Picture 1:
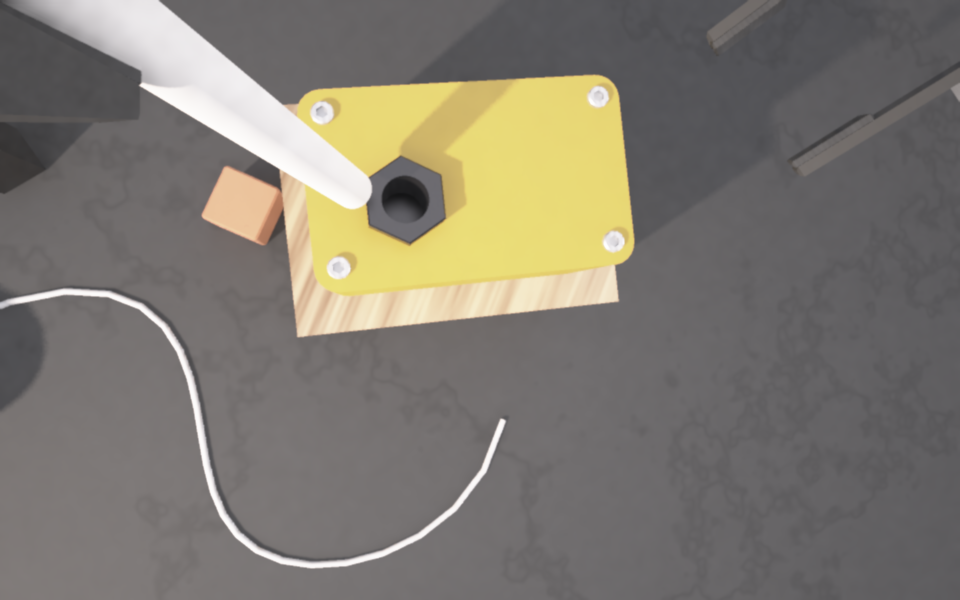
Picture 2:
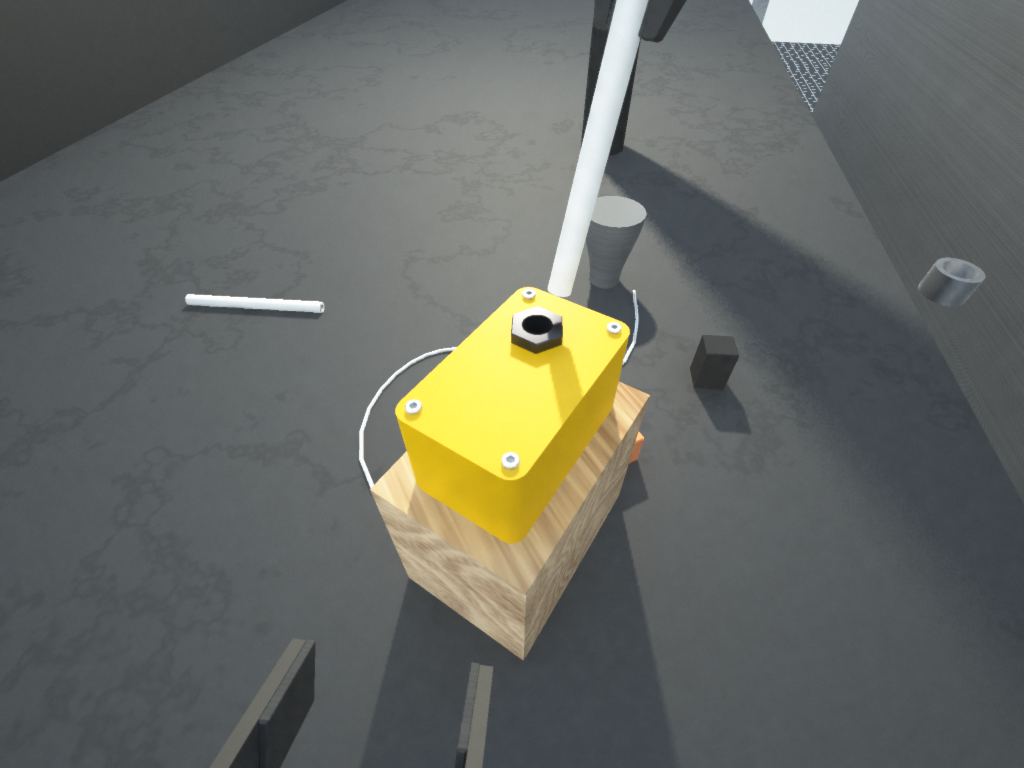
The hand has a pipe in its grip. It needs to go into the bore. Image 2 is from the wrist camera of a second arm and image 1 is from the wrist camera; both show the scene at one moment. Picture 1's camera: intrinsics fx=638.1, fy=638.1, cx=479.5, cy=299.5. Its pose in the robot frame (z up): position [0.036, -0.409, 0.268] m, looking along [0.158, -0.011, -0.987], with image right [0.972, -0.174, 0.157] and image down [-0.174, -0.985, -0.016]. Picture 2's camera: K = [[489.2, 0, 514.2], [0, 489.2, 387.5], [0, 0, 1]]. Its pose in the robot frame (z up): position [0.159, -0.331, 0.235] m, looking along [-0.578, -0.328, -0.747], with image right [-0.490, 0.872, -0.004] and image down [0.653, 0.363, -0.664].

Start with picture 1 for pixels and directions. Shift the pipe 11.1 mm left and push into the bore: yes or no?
No. That move goes the wrong way. Tilt the pipe's top 15° right, pivoting on its leading end. Shift the pipe 11.1 mm right. Then guide it straight in.
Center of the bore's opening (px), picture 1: (405, 199)
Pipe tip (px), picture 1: (352, 189)
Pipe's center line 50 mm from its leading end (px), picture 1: (236, 106)
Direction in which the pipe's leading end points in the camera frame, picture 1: [0.10, 0.04, 0.99]
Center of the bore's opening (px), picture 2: (537, 324)
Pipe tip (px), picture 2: (559, 291)
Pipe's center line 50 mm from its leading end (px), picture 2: (601, 127)
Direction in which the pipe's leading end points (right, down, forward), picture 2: [-0.18, 0.78, 0.60]
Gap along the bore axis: 7.5 mm
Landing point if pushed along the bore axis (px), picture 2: (557, 308)
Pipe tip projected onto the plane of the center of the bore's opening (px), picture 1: (354, 195)
